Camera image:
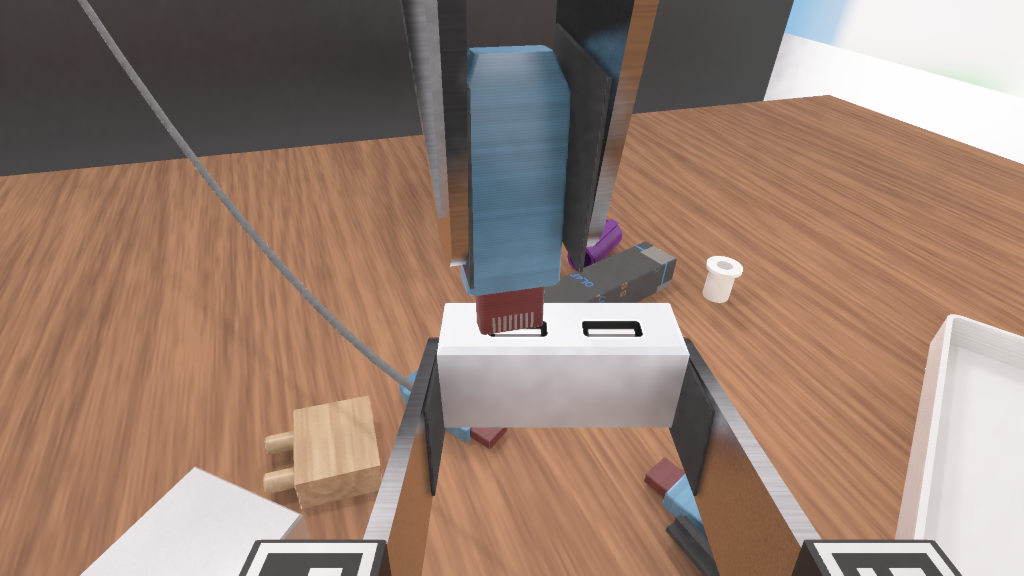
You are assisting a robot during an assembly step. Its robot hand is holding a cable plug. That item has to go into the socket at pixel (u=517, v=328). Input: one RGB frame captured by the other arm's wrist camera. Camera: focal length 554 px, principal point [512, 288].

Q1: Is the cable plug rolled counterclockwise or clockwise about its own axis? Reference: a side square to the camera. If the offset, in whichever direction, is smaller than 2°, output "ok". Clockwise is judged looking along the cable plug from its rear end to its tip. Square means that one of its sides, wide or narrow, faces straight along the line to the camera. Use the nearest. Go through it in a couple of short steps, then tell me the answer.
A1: Across its tip, its midline runs from [478, 328] to [540, 319]
Square to the camera, that would run from [477, 323] to [541, 323]
So it's rolled about 15° counterclockwise
So: counterclockwise
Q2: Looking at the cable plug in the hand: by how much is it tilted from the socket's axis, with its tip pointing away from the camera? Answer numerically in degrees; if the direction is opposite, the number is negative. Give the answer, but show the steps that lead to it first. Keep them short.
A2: If it were straight, the cable plug would be seen about 51° from end-on
It's seen about 54° from end-on
Its rear end leans 54 - 51 = 3° farther from the camera, so its tip points closer to the camera
So: -3
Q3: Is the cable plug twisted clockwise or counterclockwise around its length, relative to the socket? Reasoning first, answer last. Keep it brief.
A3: Across its tip, its midline runs from [478, 328] to [540, 319]
Matched to the socket, that would run from [477, 323] to [541, 323]
So it's rolled about 15° counterclockwise
So: counterclockwise
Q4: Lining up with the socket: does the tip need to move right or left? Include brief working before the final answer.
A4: Tip at [509, 323], socket at [517, 328]
Gap along the axis ≈ 8.3 mm
Pushed straight in, it lands at [509, 355]
Its miss has a component of 8.0 px left
Scale that way ≈ 4.69 px/mm
Offset = 8.0 / 4.69 = 1.7 mm
So: right
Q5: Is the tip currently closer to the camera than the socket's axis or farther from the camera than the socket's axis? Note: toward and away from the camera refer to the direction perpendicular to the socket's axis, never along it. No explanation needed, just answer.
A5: closer
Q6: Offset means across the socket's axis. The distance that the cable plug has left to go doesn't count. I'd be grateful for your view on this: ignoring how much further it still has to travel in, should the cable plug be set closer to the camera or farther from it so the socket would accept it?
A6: farther
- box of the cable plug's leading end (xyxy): [475, 311, 544, 336]
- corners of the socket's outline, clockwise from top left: [488, 320], [546, 320], [548, 337], [487, 337]
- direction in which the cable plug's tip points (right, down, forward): [-0.01, 0.84, 0.54]
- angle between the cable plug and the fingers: 10°
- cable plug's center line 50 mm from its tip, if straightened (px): [508, 57]
